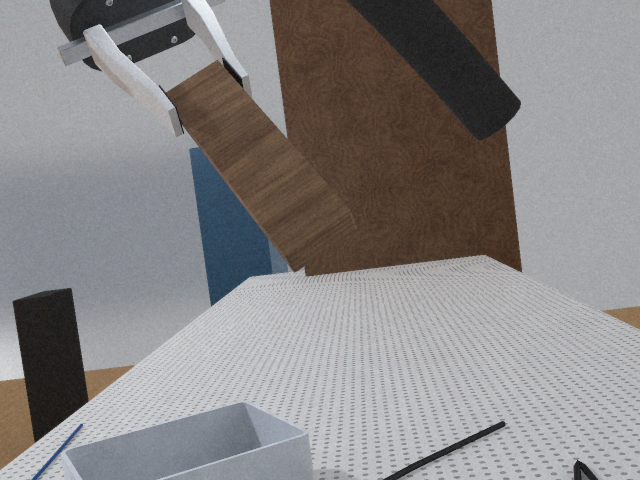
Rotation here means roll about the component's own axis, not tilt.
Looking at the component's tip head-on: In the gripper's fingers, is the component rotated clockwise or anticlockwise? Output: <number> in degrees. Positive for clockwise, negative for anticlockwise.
-11
